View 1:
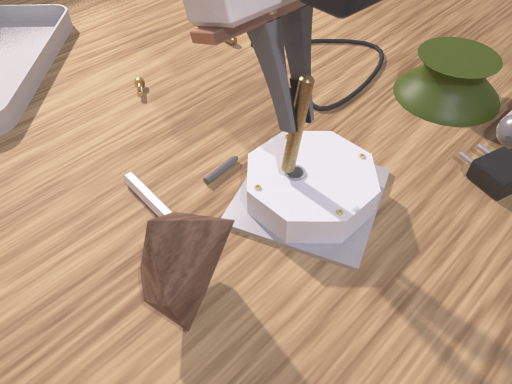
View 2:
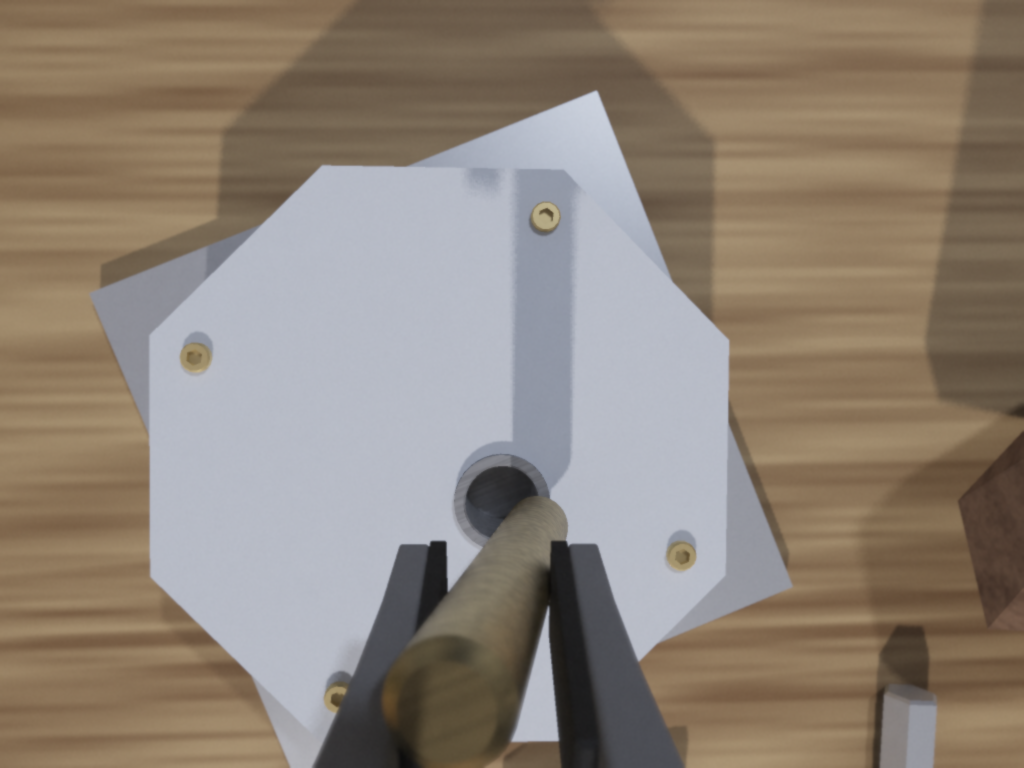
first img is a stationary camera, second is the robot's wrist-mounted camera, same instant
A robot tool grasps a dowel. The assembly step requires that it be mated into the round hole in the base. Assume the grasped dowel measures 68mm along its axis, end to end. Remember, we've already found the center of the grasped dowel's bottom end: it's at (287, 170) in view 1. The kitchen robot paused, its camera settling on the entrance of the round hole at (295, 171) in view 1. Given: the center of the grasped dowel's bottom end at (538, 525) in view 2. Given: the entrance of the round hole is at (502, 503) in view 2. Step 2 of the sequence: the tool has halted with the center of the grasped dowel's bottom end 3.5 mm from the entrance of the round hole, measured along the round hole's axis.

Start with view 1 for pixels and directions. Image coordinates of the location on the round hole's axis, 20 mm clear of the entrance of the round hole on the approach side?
(296, 149)

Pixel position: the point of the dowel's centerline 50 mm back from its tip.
(301, 104)

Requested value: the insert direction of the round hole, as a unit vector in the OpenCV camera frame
[0.01, 0.69, 0.73]

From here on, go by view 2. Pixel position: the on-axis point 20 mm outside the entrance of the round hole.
(506, 530)

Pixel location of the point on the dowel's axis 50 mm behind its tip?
(488, 626)

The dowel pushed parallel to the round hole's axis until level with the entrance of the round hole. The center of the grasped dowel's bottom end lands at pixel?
(536, 520)

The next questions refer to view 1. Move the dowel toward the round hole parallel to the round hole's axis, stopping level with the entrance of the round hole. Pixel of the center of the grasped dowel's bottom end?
(287, 173)

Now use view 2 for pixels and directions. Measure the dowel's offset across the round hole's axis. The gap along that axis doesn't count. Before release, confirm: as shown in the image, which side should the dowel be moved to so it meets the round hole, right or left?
Left

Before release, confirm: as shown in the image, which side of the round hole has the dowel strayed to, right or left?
Right

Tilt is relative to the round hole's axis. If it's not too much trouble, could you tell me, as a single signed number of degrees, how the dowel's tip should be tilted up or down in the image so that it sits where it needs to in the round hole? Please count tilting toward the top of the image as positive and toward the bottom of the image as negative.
+2°

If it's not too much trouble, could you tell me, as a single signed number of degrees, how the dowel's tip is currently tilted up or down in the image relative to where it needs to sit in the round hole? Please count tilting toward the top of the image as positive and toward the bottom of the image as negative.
-2°

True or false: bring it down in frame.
False
